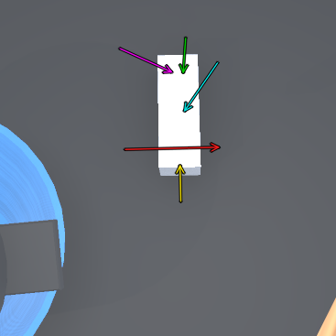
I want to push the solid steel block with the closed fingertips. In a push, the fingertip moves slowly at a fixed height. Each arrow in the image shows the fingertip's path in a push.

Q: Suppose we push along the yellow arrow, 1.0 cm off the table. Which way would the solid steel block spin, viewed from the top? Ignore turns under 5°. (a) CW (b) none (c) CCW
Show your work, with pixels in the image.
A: The push goes from (180, 201) to (180, 165).
In the image, it goes mostly up.
The center of mass is at (179, 115).
The push's line passes through the center of mass.
Pushing up, through the center of mass, slides it with almost no turn.
Answer: b
